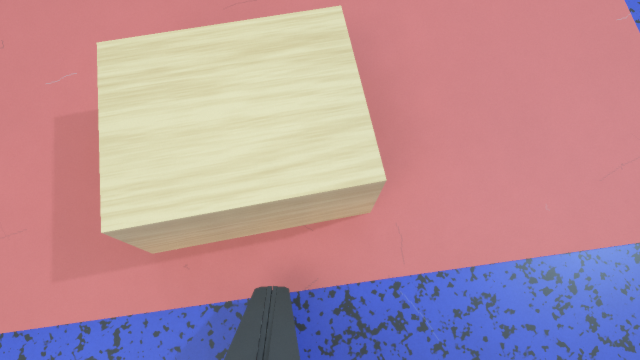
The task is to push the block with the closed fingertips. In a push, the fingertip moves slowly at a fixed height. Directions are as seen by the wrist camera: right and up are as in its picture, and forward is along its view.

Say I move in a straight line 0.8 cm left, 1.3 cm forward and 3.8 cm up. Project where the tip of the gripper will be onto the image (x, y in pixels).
[250, 152]

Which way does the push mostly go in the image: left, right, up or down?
up

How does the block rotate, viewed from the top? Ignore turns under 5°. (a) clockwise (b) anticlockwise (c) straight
c

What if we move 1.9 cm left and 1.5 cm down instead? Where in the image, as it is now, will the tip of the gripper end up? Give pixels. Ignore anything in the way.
[200, 346]

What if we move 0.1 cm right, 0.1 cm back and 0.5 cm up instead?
[274, 274]
